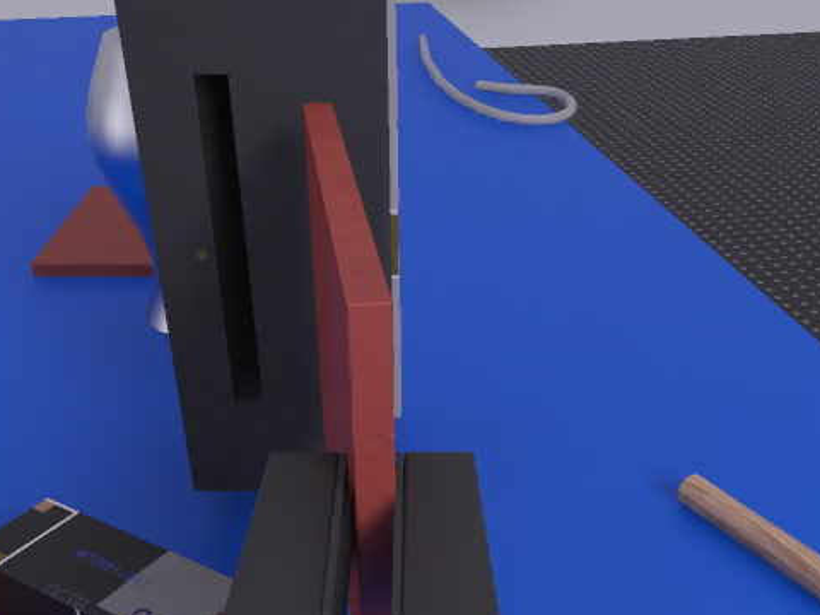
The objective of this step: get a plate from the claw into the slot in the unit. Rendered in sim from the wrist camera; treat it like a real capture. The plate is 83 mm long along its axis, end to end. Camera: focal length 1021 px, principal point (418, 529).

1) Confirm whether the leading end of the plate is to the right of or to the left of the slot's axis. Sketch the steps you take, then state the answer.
Leading end at (327, 283), slot at (231, 253)
Gap along the axis ≈ 11.2 mm
Pushed straight in, it lands at (331, 260)
Its miss has a component of 98.1 px to the right
Scale that way ≈ 5.12 px/mm
Offset = 98.1 / 5.12 = 19.2 mm
Answer: right

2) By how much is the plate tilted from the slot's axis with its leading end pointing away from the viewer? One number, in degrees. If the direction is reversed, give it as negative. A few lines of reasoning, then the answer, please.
Leading end at (327, 283)
50 mm back along its center line: (352, 414)
If it were straight, that would be at (303, 417)
The difference has a component of 15.0 px toward the viewer
At about 5.7 px/mm, that's 15.0 / 5.7 = 2.6 mm
Its back end leans asin(2.6 / 50) = 3° that way, so its leading end points away from the viewer
Answer: 3
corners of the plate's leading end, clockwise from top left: (302, 103), (331, 102), (347, 430), (323, 432)
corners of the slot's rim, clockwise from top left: (193, 74), (228, 74), (263, 401), (234, 401)
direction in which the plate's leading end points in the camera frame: [-0.15, -0.59, 0.79]
